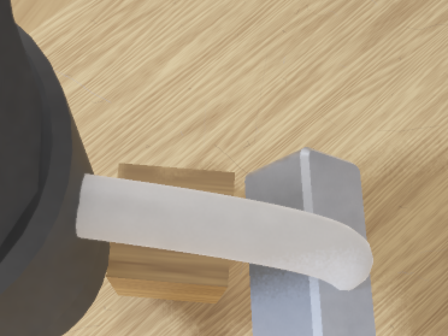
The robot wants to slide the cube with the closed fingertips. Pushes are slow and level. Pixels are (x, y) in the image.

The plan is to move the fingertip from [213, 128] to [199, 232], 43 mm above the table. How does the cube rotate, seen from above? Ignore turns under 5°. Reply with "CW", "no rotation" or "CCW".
CW
